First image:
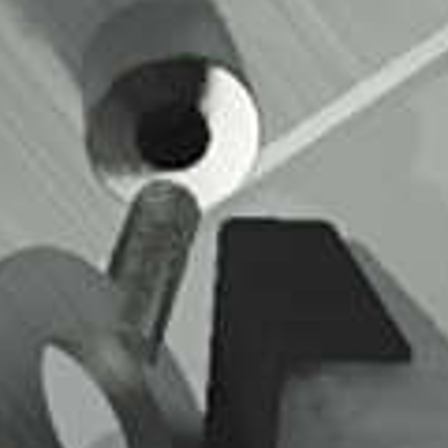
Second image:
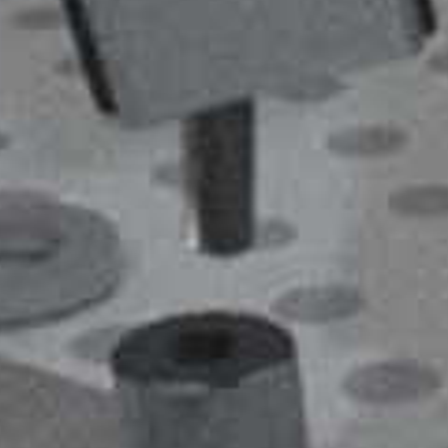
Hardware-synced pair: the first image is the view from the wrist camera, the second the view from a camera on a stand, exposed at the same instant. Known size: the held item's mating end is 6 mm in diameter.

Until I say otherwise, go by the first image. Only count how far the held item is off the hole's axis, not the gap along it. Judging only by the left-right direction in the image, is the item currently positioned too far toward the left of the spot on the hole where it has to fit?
Yes
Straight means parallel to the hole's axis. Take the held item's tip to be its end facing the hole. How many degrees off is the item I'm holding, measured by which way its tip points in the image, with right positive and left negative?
14.6°
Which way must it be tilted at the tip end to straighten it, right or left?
left
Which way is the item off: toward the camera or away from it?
Away from the camera, 2.2 mm.
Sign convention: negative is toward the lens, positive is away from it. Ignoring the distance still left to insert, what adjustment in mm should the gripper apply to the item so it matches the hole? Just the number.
-2.2
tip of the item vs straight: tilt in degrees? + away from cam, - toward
-2.3°
